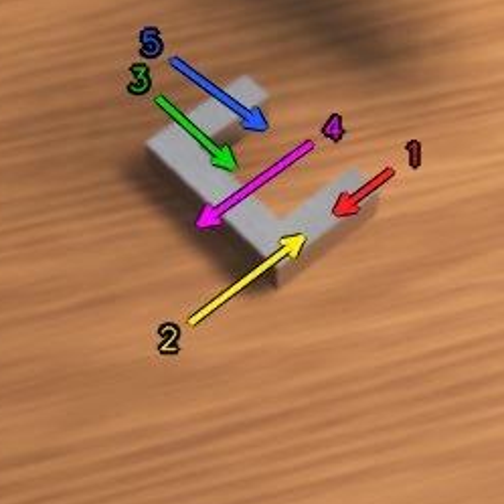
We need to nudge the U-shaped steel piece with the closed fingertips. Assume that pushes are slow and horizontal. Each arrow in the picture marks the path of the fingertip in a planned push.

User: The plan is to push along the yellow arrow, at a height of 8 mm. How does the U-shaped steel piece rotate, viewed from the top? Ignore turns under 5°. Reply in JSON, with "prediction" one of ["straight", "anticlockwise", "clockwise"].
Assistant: {"prediction": "anticlockwise"}
